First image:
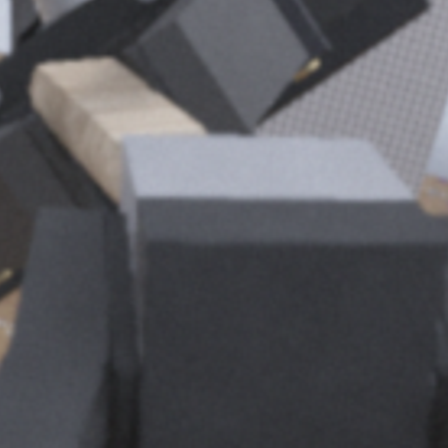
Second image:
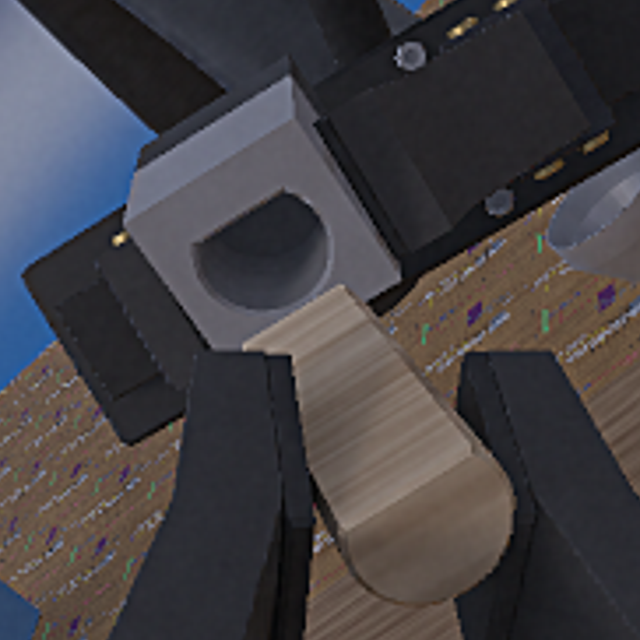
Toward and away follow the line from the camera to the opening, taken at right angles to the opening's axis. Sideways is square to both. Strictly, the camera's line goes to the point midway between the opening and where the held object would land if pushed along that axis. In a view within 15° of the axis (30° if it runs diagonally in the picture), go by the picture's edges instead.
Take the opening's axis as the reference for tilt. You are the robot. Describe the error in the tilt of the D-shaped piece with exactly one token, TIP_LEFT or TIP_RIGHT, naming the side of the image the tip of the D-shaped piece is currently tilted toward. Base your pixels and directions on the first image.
TIP_RIGHT

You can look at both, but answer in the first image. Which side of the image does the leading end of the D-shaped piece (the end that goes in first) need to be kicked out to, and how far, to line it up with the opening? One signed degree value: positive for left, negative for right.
11°

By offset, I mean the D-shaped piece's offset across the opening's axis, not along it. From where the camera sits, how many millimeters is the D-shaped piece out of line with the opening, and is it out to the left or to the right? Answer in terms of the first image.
4.0 mm, to the left

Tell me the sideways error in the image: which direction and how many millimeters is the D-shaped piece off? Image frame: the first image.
Left, 4.0 mm

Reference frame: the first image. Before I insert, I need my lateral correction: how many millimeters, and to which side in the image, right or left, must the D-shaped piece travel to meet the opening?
4.0 mm, right
